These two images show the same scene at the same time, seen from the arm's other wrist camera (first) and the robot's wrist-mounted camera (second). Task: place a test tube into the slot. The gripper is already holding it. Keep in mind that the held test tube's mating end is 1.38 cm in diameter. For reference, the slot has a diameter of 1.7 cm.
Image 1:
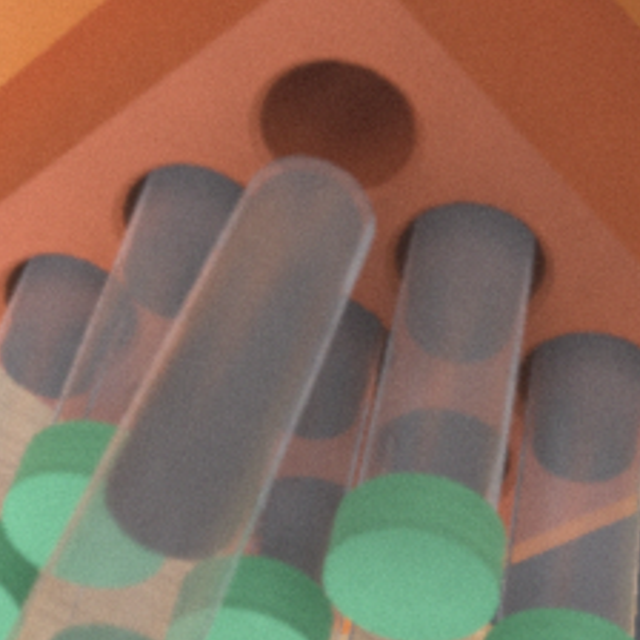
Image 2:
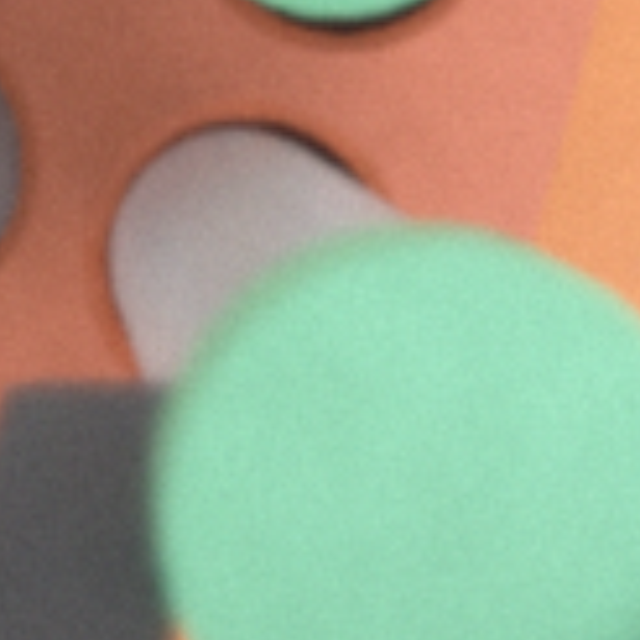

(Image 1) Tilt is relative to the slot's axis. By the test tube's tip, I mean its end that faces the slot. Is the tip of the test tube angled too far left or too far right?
Too far right
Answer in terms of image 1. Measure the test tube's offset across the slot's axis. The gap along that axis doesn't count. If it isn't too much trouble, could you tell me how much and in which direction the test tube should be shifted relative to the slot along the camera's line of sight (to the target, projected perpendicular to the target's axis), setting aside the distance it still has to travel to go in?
1 mm toward the camera
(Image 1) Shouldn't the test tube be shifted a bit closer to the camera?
Yes
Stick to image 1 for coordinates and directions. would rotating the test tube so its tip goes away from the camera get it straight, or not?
no
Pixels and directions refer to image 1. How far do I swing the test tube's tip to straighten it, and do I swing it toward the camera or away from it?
4°, toward the camera
